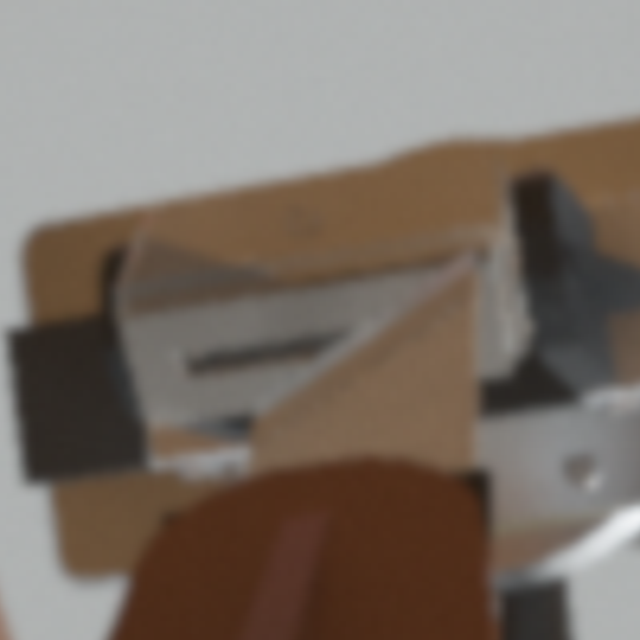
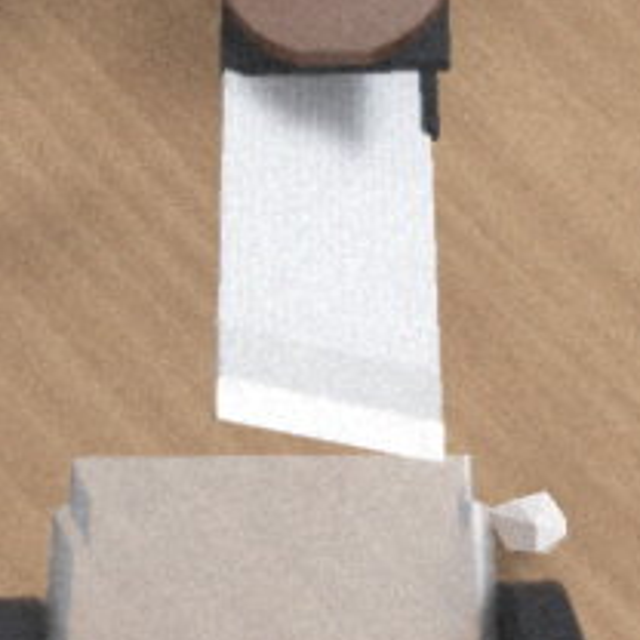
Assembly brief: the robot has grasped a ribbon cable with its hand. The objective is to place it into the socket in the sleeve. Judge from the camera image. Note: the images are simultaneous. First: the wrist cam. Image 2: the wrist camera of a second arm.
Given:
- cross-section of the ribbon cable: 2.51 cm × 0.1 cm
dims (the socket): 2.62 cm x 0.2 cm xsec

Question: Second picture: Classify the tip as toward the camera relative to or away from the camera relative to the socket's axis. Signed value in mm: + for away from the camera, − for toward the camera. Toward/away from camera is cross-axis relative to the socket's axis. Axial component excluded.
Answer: 4

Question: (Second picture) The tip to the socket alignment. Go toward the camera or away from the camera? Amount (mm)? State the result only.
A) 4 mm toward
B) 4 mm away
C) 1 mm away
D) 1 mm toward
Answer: A

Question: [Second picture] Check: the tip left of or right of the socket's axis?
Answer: Right

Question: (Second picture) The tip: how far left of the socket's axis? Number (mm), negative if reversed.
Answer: -6

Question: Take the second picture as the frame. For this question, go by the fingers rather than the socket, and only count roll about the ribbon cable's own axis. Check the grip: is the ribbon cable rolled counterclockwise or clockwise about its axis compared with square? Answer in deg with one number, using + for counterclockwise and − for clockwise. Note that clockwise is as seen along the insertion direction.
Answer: 27.6

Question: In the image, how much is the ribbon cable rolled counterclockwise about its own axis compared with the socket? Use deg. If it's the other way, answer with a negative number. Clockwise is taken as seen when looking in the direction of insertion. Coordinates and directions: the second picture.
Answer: 27.6
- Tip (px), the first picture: [366, 328]
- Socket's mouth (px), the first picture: [315, 346]
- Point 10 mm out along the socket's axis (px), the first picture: [307, 396]
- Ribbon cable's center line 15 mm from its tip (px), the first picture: [357, 407]
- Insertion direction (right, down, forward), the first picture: [0.07, -0.44, 0.90]
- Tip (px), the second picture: [333, 441]
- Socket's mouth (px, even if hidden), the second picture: [271, 480]
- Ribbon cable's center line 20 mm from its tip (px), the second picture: [332, 263]
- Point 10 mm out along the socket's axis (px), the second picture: [272, 383]
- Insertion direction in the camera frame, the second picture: [-0.02, 0.96, -0.30]
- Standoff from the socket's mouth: 5 mm
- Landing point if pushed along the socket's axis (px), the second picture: [333, 492]
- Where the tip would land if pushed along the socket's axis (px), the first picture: [369, 303]

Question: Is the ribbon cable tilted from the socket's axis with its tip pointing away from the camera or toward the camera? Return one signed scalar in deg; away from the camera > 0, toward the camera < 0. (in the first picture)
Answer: 0.0
